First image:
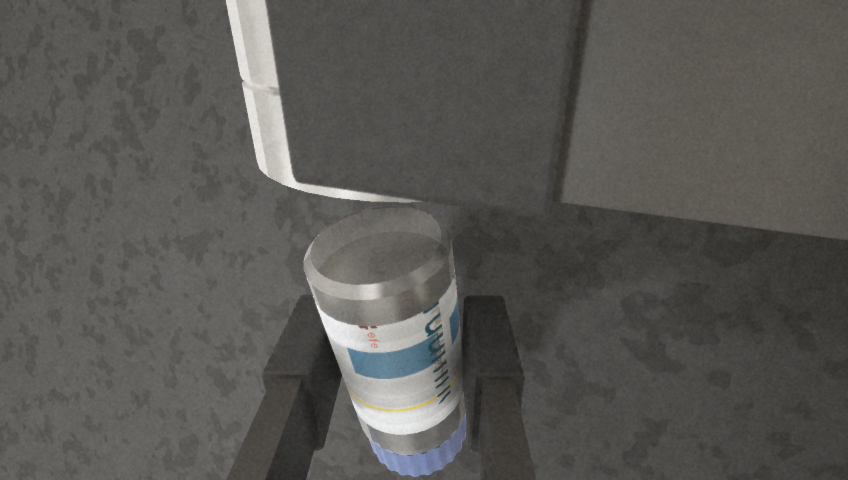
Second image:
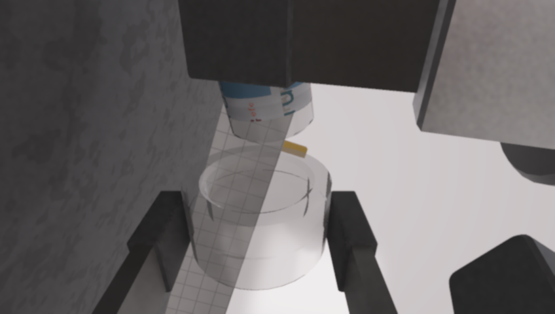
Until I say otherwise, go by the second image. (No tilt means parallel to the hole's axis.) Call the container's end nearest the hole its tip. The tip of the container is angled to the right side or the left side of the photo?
It is angled to the right side.
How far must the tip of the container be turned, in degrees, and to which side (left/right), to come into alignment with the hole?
10 degrees, left
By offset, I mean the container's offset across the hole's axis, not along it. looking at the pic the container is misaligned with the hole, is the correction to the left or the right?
to the left
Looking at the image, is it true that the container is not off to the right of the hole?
No
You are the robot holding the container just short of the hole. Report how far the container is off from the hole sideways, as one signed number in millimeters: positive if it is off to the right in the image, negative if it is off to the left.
+6.8 mm
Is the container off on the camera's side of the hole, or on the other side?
the other side
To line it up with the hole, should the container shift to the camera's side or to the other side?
the camera's side
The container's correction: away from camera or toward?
Toward the camera.
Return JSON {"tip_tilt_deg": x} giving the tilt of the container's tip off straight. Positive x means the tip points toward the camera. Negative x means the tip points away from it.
{"tip_tilt_deg": -2}
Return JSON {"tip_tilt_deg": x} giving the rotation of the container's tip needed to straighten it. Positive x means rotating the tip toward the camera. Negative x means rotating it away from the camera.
{"tip_tilt_deg": 2}
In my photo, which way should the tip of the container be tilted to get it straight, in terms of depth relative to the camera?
Toward the camera
